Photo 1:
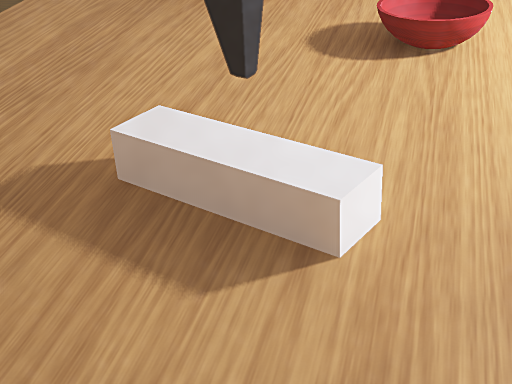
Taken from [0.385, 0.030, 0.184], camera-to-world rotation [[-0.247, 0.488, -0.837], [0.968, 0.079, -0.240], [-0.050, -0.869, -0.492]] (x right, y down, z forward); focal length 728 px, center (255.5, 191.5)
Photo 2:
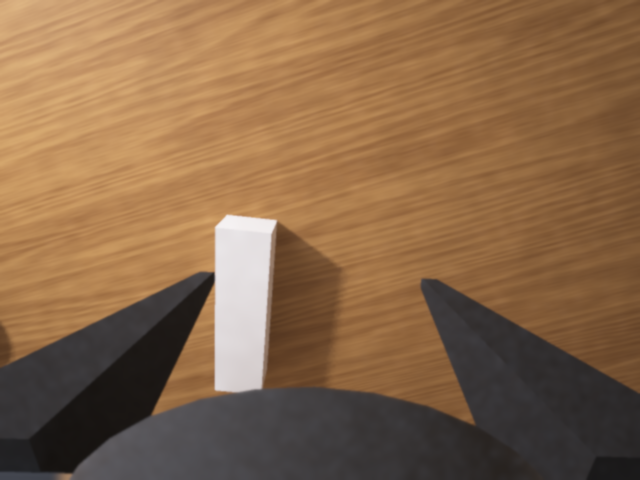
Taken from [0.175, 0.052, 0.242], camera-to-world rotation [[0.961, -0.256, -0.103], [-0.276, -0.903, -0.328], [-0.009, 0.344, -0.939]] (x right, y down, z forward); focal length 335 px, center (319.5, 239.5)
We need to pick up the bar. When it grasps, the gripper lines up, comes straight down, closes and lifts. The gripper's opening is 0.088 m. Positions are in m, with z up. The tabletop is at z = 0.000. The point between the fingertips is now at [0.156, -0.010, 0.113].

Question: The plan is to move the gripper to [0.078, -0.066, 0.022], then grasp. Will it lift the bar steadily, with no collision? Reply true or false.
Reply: true
